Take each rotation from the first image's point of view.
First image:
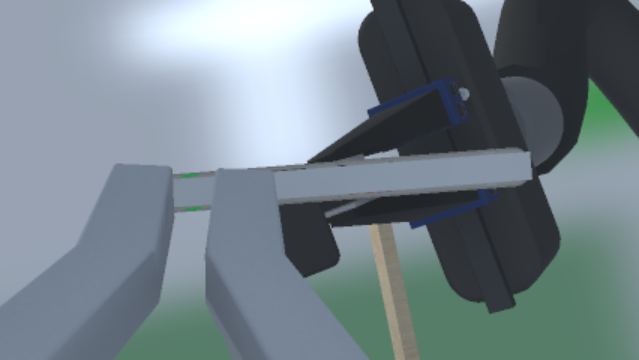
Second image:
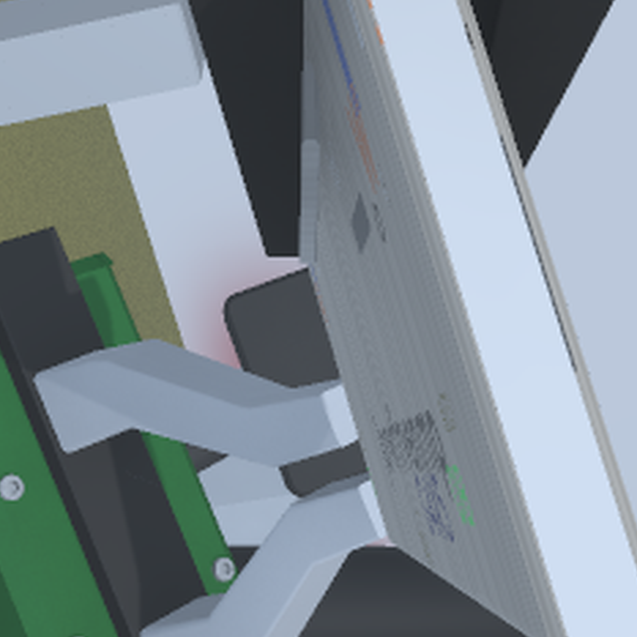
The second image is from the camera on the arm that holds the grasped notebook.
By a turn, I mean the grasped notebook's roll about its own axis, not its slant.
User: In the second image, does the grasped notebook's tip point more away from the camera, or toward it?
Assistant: Away

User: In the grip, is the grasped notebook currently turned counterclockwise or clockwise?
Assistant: Clockwise
